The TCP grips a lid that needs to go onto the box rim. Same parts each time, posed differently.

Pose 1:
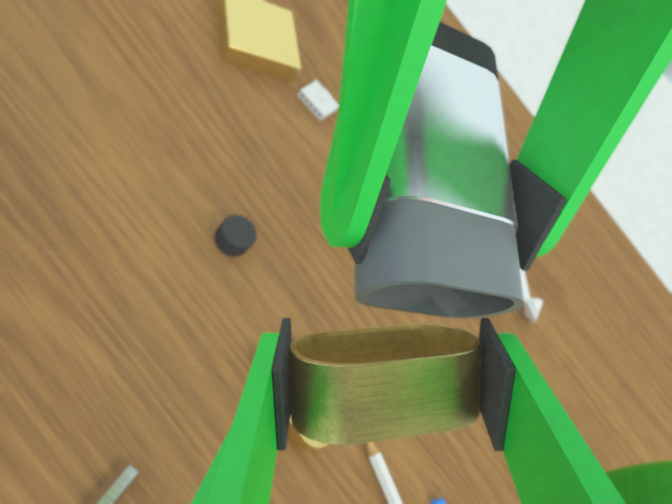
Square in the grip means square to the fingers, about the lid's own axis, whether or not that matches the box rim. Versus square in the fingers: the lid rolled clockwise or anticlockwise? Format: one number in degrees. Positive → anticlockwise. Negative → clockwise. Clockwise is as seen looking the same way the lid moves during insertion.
-15

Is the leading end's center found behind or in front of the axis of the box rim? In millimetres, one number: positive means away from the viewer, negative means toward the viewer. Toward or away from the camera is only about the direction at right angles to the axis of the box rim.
+3.5

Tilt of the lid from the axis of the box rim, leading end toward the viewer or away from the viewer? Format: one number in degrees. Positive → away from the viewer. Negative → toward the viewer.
-28

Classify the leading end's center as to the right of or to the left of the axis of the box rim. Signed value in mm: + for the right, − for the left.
-14.6

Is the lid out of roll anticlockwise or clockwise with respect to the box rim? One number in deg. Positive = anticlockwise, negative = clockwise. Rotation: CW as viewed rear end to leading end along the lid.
+14
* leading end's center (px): (385, 341)

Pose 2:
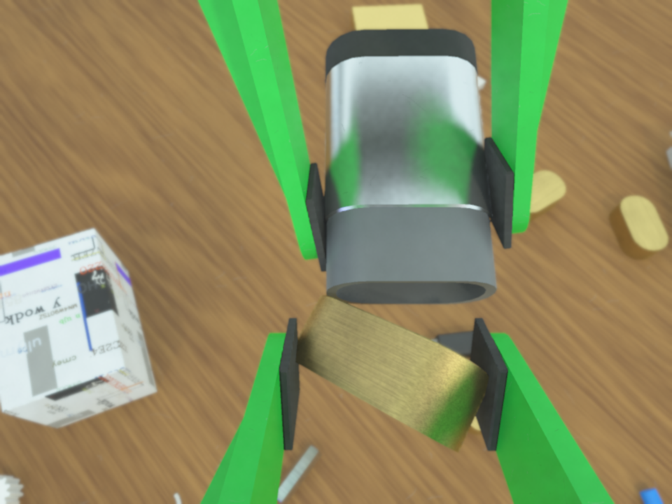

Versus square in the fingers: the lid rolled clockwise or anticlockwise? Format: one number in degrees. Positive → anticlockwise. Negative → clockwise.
+30

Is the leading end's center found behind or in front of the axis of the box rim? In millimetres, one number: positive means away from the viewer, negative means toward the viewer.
-2.4

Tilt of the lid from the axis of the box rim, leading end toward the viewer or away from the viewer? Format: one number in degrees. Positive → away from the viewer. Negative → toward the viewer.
-2

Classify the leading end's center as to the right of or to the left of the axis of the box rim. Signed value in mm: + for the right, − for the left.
-3.0

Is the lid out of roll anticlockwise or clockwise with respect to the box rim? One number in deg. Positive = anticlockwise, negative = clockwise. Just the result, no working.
+28
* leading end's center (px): (400, 335)

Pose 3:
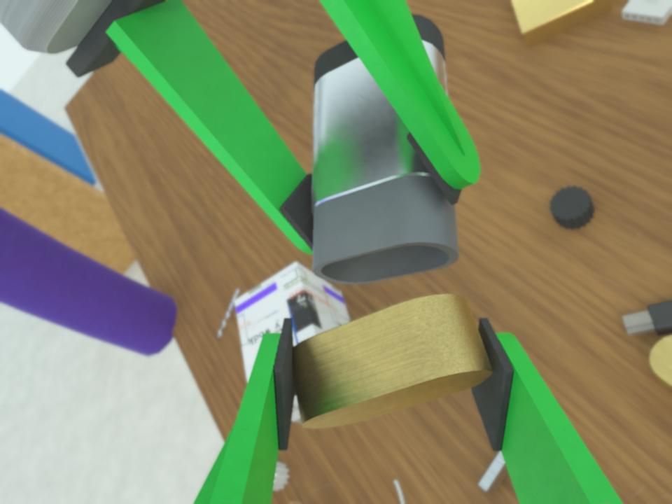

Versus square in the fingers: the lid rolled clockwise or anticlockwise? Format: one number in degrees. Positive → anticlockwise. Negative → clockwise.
+27

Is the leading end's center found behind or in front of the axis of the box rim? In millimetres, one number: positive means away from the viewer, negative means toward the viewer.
-11.5

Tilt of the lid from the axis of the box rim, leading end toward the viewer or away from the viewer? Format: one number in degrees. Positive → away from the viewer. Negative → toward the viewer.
+5

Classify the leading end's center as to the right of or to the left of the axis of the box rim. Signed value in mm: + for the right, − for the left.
-2.2

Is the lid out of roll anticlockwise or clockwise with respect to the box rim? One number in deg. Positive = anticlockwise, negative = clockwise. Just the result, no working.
-9
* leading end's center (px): (376, 330)
